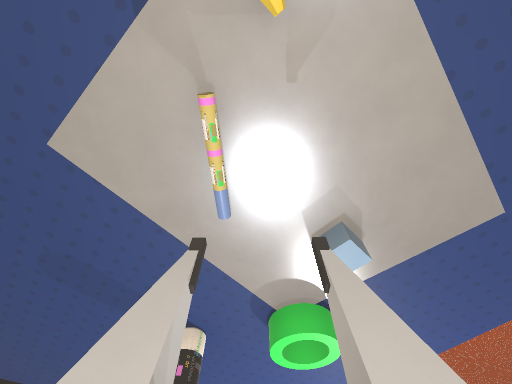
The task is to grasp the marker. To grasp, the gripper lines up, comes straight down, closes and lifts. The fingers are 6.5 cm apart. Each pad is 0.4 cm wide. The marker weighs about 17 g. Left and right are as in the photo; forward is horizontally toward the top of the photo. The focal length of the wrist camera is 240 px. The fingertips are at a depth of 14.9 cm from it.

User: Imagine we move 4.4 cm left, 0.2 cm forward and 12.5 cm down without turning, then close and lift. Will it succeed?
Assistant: Yes.

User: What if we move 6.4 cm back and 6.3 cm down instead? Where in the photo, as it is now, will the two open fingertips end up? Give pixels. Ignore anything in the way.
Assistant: (225, 245) and (291, 245)

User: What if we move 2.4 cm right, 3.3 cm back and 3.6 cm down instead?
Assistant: (248, 241) and (328, 240)

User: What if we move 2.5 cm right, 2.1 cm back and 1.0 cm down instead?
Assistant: (247, 254) and (341, 253)

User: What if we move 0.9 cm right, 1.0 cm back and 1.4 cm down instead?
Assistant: (225, 238) and (319, 238)
